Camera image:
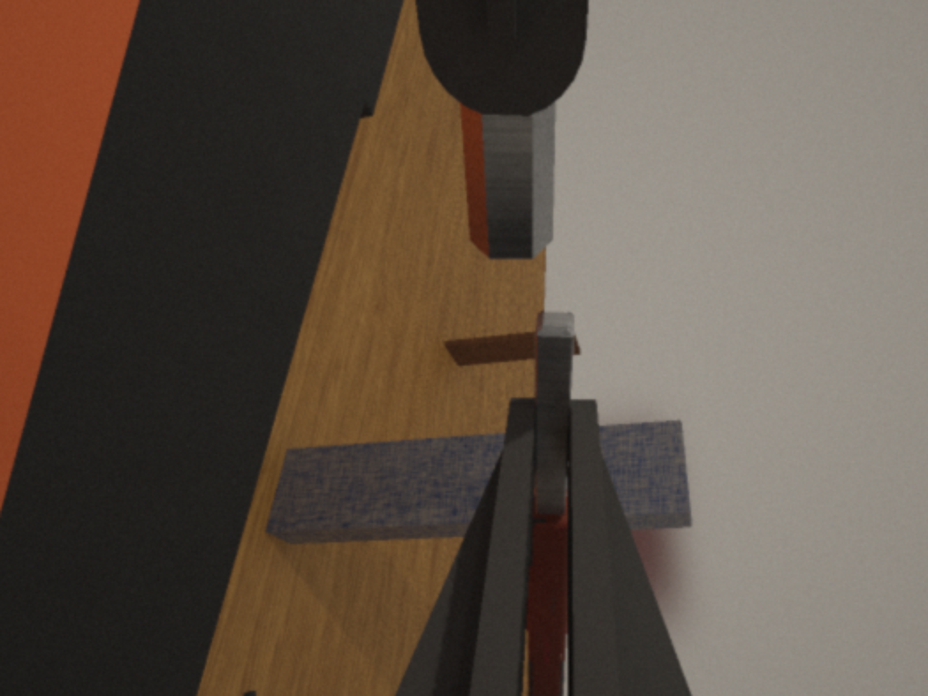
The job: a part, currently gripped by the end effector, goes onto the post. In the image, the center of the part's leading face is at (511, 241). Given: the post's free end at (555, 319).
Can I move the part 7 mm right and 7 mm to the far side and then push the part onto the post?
No. That move goes the wrong way. Turn the part 5 degrees clockwise, as seen from its tail end. Shift the part 7 mm right and 7 mm to the near side. Then slide it straight on.
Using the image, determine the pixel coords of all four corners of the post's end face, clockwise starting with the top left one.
(540, 309), (571, 310), (570, 329), (538, 328)
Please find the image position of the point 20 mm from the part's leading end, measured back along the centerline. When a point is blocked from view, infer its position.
(508, 120)
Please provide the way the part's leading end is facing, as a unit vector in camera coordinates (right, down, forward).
[-0.02, 0.79, 0.62]
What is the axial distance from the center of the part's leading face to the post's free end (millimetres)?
10 mm
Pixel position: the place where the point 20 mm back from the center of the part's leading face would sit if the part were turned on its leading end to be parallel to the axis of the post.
(508, 120)
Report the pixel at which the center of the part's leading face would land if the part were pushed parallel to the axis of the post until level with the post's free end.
(512, 293)
